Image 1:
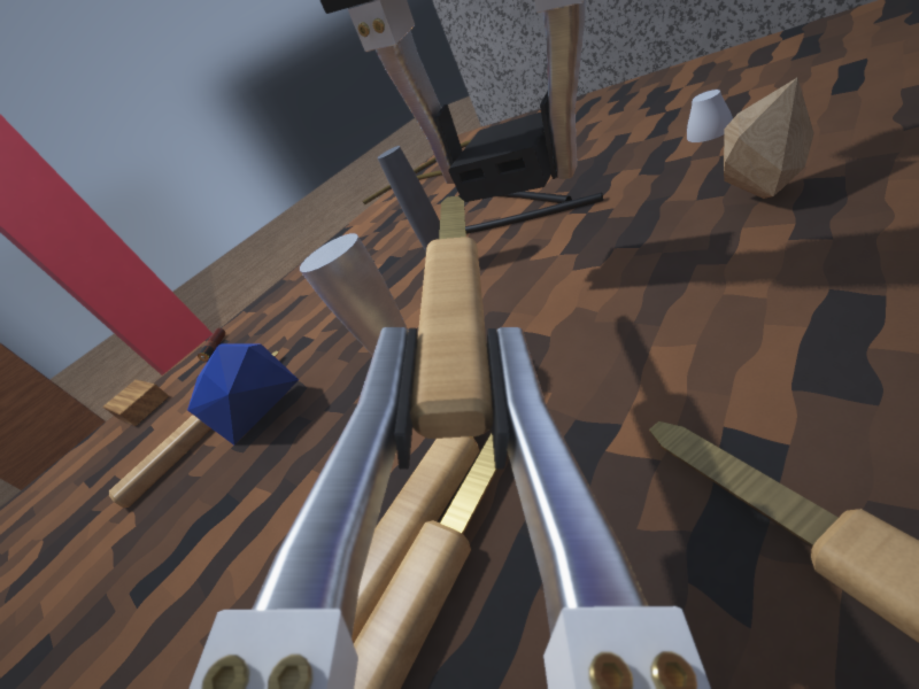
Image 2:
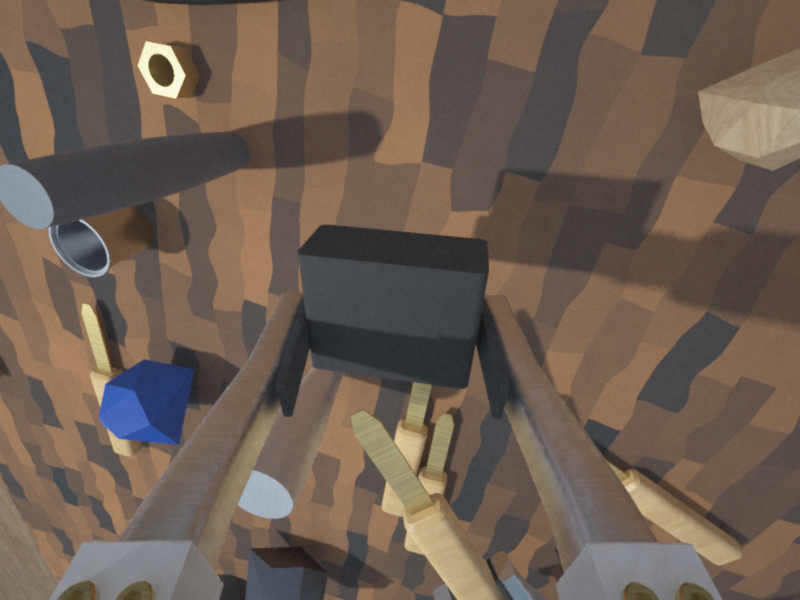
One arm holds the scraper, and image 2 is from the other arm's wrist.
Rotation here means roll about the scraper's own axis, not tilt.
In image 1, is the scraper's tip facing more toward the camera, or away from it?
away
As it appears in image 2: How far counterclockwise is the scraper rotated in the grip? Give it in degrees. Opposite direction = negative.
-5.6
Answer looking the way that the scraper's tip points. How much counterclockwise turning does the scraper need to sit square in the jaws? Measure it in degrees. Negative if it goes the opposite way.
-5.6
